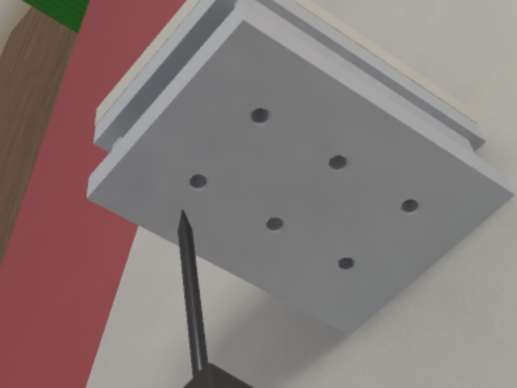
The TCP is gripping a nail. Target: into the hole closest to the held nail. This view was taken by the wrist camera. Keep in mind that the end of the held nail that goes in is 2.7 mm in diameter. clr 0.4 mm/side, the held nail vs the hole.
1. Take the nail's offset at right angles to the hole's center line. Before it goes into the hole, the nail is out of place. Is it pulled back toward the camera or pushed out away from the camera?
Pulled back
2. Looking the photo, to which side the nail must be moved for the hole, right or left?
Right
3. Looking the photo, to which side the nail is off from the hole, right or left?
Left
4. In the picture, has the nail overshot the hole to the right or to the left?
It has overshot to the left.
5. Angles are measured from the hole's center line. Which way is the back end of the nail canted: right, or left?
It's canted right.
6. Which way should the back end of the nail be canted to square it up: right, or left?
It should be canted left.
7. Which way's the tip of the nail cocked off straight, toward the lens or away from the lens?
Toward
